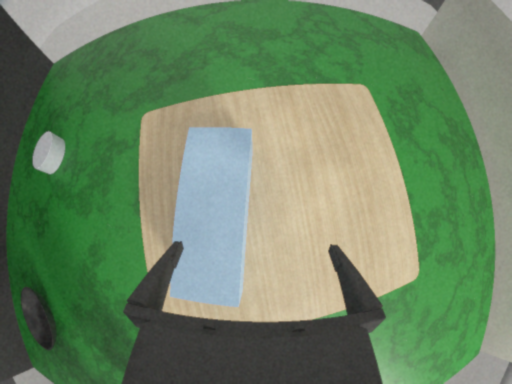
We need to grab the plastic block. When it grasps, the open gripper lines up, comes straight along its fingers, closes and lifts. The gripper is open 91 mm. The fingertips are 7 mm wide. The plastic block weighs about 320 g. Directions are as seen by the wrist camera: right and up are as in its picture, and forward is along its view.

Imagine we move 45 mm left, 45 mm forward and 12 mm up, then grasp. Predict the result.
It's held firmly, and lifts cleanly.

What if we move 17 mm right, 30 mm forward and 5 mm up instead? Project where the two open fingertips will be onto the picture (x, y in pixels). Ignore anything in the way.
(217, 229) and (336, 229)
